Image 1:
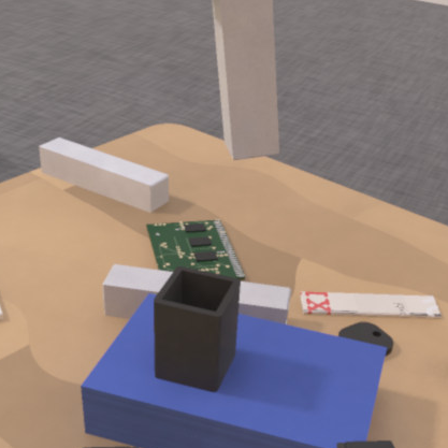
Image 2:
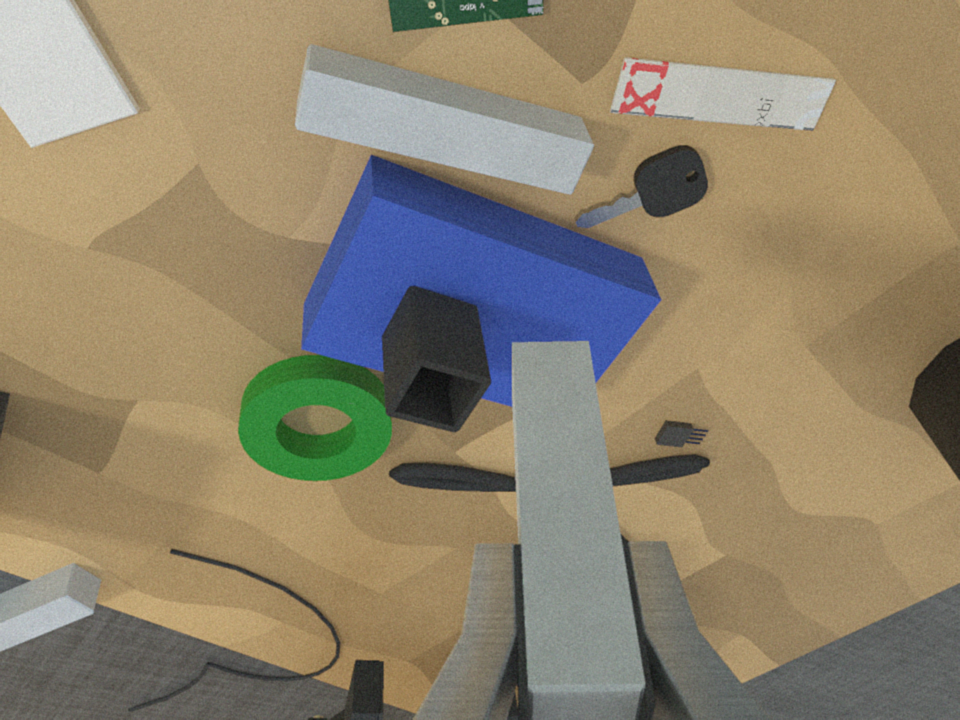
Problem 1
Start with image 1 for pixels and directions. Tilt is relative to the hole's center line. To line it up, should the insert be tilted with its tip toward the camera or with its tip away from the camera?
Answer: Tilt it 2° with its tip away from the camera.
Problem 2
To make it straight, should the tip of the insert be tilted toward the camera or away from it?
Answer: The tip should be tilted 2° away from the camera.
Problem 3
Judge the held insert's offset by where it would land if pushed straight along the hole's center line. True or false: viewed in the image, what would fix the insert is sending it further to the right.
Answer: False
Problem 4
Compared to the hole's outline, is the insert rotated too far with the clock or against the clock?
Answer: against
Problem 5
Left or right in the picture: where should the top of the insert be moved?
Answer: Right
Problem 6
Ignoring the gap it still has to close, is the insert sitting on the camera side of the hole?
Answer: No
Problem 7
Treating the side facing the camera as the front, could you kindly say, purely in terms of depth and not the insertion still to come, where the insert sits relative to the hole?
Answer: Behind it
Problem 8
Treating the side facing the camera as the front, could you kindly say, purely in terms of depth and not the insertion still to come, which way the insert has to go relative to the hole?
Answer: Toward the front
